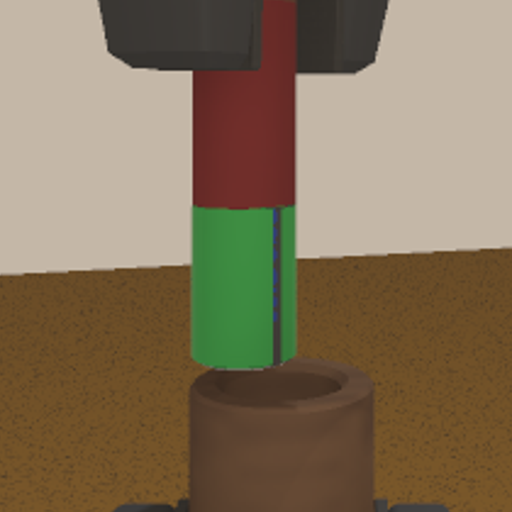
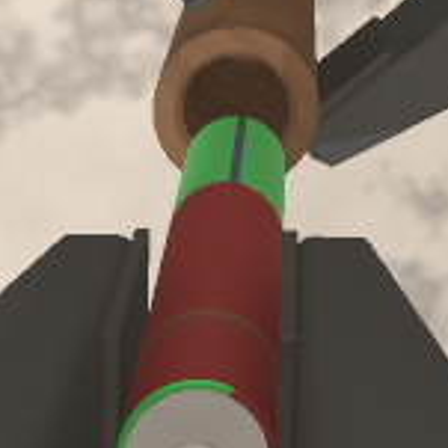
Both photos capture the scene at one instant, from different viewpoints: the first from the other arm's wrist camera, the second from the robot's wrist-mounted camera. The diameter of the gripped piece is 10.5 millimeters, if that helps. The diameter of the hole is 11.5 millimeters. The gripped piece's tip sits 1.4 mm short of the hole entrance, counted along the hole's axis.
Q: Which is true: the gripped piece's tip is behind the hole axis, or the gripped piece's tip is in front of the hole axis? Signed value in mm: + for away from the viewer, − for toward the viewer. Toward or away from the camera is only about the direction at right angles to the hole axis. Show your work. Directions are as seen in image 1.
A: Image 1: tip at [244, 357], hole at [282, 380]
Image 2: tip at [235, 164], hole at [235, 110]
Let g be the gap along the axis, d the offset away from image 1's camera, and s the offset to the right in image 1
s ≈ -3.7 mm
In image 1 it looks 2.3 mm out along the axis: 0.96 g + 0.28 d + 0.01 s = 2.3
In image 2 it looks 5.2 mm out along the axis: 0.38 g + 0.73 d - 0.57 s = 5.2
Solving: g = 1.4 mm, d = 3.5 mm
Answer: 3.5
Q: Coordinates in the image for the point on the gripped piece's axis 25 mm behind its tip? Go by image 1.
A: [244, 107]
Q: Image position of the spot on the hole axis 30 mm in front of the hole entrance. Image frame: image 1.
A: [281, 70]
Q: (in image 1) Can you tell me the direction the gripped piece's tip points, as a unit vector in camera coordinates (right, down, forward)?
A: [0.00, 1.00, -0.04]
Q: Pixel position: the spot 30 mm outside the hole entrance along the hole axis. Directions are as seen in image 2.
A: [213, 262]
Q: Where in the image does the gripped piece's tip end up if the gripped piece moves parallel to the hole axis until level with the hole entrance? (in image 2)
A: [236, 158]
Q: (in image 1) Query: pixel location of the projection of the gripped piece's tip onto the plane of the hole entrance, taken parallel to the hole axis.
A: [244, 371]
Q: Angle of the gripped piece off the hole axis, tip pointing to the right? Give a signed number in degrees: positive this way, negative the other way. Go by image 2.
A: 0
